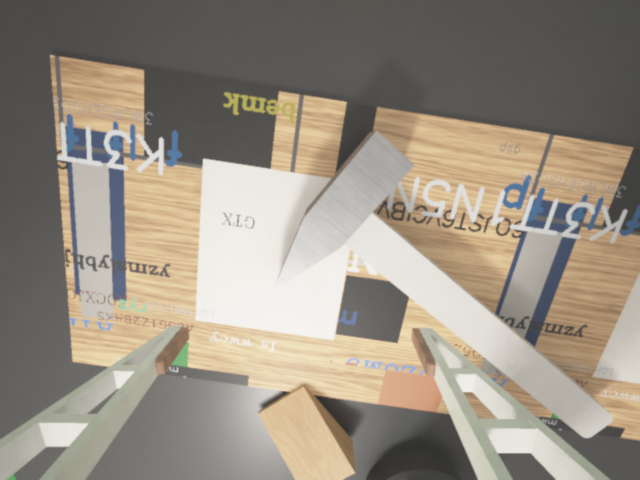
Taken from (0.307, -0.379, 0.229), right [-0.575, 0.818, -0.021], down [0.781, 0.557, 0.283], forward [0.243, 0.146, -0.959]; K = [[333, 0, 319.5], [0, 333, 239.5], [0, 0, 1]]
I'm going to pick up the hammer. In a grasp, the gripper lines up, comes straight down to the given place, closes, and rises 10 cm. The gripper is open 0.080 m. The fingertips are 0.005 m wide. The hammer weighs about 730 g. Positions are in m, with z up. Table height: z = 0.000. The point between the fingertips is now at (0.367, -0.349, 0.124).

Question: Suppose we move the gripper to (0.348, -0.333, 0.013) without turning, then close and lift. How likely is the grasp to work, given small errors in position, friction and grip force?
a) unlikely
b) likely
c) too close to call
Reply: c

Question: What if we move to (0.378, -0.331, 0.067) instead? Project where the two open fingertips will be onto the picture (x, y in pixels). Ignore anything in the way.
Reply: (250, 308) and (398, 308)

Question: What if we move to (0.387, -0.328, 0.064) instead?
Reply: (247, 319) and (391, 319)
